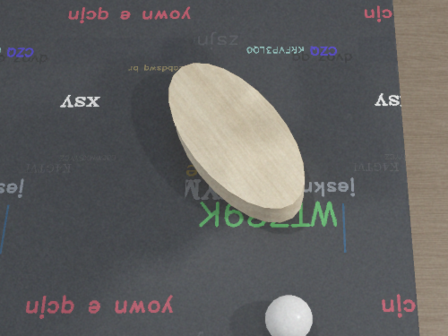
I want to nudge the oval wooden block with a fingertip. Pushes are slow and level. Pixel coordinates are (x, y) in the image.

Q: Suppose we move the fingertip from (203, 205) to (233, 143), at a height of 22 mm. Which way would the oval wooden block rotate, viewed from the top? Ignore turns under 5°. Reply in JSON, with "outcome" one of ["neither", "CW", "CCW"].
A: {"outcome": "neither"}
